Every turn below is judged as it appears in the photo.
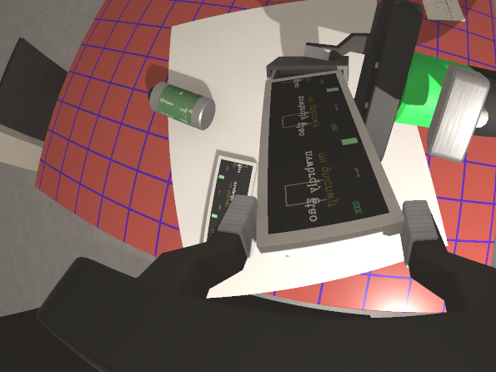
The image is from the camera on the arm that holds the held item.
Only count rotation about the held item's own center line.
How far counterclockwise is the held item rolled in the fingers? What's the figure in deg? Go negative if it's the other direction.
3
